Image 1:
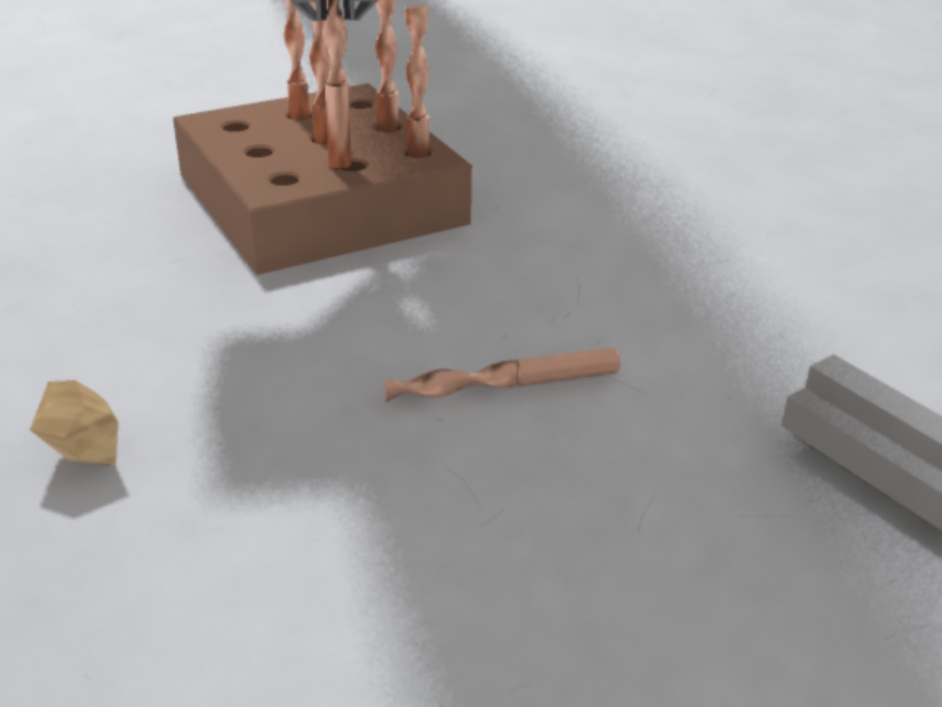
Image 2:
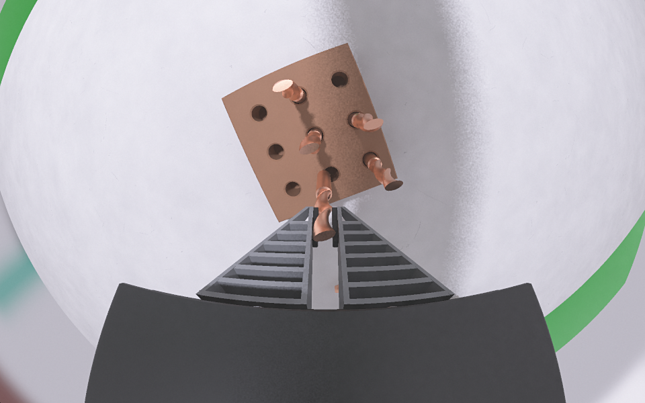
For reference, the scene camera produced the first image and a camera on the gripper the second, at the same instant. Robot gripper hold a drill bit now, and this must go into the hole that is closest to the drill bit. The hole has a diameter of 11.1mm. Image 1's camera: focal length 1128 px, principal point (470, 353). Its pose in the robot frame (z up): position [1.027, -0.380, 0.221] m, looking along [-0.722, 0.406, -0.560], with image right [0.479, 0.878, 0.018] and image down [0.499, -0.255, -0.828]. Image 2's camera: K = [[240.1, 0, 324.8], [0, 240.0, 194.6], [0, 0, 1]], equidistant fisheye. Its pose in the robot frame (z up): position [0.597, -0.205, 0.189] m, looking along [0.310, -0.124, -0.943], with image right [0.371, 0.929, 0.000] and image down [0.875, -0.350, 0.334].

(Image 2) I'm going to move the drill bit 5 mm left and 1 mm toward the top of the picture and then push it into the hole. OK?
No. That move goes the wrong way. Shift the drill bit 5 mm right and 1 mm toward the top of the picture. Then guide it straight in.
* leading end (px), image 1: (340, 165)
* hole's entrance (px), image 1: (352, 164)
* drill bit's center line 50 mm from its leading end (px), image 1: (335, 44)
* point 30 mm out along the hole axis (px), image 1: (349, 93)
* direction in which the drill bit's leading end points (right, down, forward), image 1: [-0.03, 0.81, 0.58]
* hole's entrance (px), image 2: (331, 174)
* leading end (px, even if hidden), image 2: (323, 176)
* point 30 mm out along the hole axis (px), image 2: (332, 188)
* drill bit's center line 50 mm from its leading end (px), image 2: (324, 205)
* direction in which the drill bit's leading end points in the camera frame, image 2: [-0.01, -0.36, 0.93]
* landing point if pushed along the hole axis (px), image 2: (323, 176)
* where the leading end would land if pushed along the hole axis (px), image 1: (340, 165)
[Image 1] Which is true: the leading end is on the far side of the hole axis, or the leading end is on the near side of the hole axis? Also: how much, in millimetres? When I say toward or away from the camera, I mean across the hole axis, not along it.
near side, 1 mm
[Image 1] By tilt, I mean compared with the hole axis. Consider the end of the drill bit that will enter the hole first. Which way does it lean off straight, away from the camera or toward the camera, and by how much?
Away from the camera, 2°
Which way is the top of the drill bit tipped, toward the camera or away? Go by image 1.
toward
